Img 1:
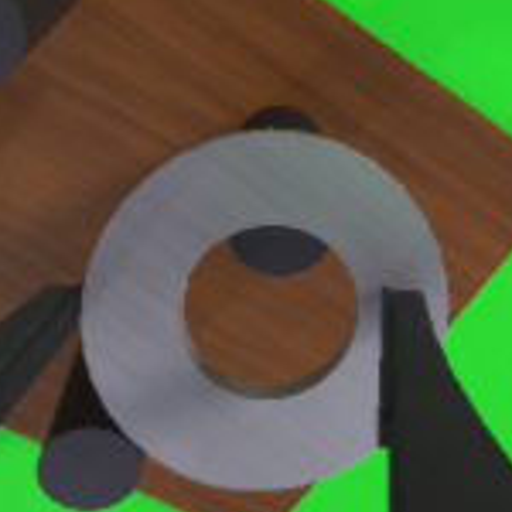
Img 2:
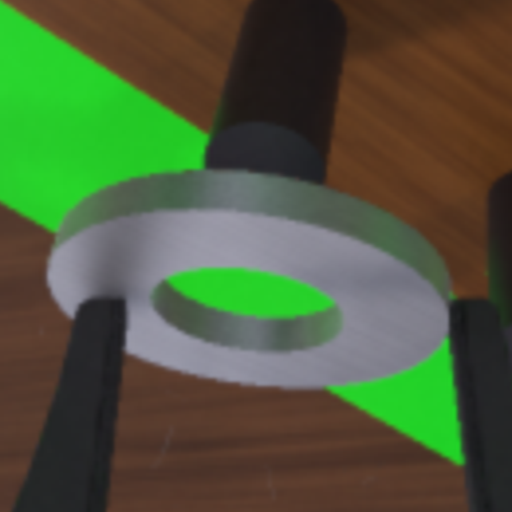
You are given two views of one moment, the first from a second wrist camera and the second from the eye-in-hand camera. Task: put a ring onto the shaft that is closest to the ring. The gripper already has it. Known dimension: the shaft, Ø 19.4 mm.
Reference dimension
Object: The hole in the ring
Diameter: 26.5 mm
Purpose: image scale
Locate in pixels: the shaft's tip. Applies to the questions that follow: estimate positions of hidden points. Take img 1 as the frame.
(281, 228)
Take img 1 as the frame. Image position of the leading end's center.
(270, 301)
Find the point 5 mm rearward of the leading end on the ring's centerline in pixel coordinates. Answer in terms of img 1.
(270, 311)
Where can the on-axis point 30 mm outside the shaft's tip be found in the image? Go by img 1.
(282, 323)
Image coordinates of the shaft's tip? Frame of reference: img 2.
(263, 171)
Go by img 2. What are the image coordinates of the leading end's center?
(252, 275)
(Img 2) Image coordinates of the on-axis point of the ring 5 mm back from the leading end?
(247, 308)
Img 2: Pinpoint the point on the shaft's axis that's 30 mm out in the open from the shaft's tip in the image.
(231, 319)
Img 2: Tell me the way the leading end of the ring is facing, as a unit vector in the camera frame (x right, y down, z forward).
[0.12, -0.86, 0.50]
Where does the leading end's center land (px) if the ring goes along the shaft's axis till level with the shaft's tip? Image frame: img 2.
(275, 168)
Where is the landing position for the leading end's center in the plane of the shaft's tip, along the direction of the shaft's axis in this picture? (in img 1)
(271, 233)
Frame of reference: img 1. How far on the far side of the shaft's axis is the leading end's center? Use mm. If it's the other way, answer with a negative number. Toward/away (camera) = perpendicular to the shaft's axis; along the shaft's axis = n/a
0.9
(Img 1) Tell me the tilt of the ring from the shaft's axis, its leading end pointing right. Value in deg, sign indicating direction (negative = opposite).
1
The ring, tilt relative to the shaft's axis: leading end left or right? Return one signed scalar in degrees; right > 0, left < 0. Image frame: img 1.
1
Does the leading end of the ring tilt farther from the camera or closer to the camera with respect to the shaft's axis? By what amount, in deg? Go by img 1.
15 degrees farther
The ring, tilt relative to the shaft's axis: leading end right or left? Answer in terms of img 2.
Left
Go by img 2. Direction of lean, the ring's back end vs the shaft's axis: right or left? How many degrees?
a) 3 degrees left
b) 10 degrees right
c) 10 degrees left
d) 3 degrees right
d
